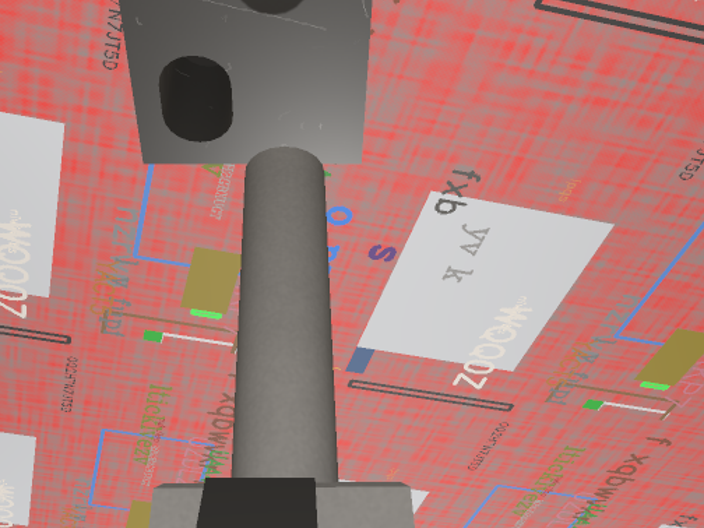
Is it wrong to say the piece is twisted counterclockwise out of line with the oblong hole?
No
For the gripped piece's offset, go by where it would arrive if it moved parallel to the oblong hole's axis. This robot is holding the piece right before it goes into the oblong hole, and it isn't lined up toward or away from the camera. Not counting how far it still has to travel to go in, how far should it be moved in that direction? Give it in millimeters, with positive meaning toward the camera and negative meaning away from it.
-2 mm
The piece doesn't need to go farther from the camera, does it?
Yes, it does.
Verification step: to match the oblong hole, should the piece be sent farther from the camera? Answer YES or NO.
YES
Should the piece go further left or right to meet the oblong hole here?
left
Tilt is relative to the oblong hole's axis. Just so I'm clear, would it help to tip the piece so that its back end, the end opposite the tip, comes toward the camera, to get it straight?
Yes
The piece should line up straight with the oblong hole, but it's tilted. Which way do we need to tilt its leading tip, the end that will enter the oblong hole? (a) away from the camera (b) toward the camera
a
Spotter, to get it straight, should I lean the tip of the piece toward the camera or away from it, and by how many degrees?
Away from the camera, 5°
